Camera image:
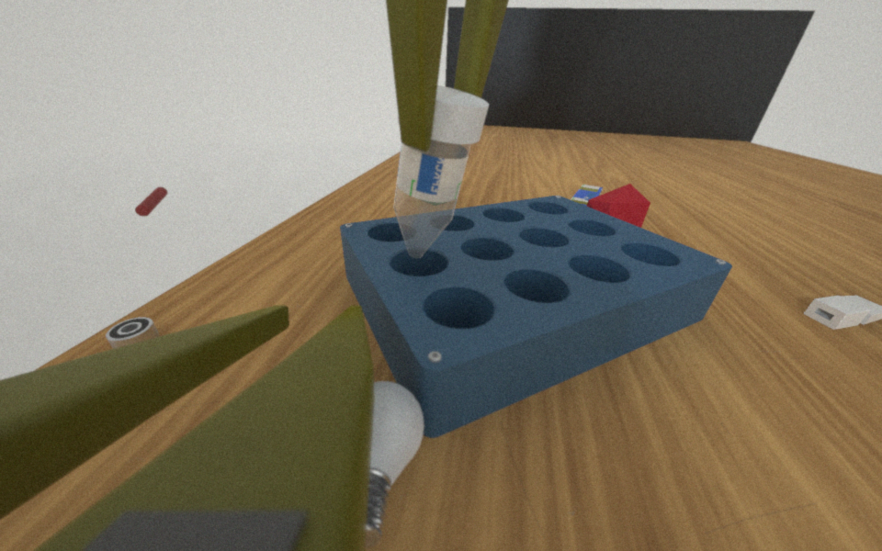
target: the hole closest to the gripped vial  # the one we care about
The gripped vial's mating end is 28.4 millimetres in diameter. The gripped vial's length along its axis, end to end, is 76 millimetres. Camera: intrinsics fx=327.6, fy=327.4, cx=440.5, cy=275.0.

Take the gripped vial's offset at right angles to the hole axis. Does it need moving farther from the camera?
No.

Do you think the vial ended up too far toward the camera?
No

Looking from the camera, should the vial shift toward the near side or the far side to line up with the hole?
Near side

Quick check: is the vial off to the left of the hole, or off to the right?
It's off to the left.

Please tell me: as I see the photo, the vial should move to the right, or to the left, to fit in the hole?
To the right

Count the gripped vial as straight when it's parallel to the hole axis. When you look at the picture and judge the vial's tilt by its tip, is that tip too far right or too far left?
The tip is too far left.

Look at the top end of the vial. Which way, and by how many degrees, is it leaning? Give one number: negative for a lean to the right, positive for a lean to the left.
-9°

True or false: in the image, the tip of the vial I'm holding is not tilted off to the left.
False

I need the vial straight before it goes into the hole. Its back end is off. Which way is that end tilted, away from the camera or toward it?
Toward the camera.
